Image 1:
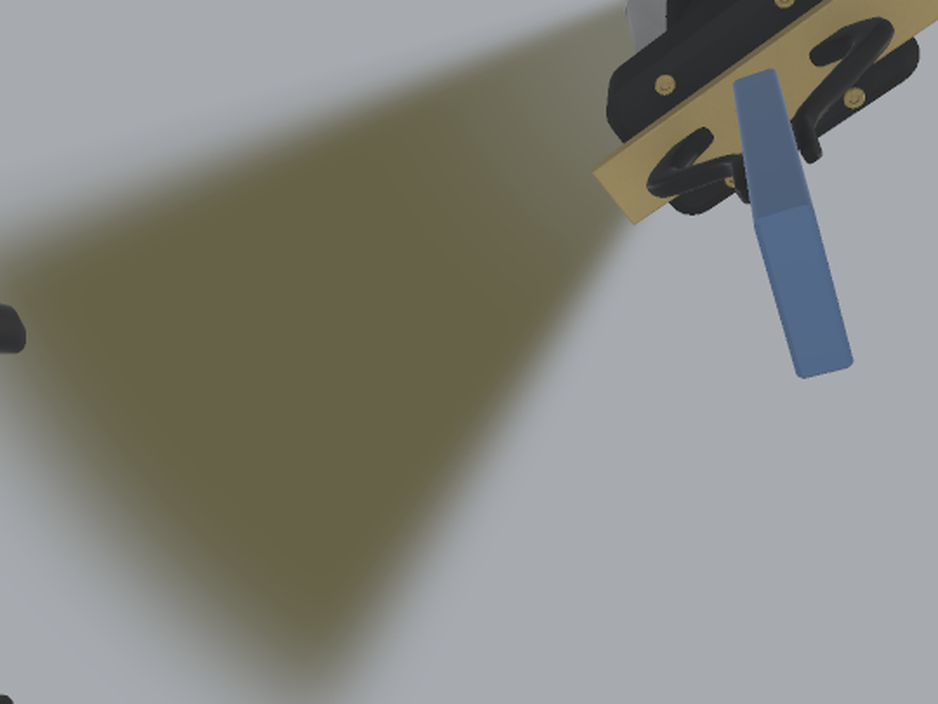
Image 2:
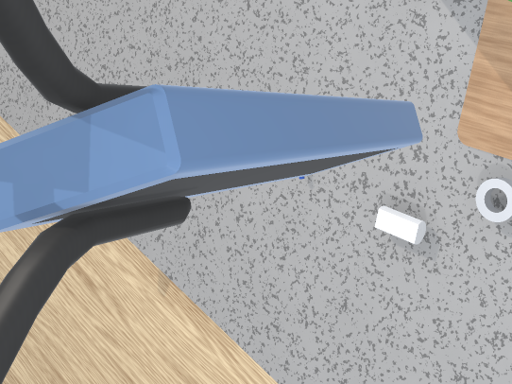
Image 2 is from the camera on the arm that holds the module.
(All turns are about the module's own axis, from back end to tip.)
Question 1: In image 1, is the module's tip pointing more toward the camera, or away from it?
toward
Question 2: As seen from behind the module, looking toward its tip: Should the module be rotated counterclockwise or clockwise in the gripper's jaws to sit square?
clockwise
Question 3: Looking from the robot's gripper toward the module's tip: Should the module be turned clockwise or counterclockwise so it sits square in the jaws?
clockwise
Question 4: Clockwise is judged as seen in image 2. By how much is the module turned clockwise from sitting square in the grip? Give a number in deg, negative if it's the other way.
-18
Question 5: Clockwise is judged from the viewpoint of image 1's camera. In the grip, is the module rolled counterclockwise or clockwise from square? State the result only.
clockwise
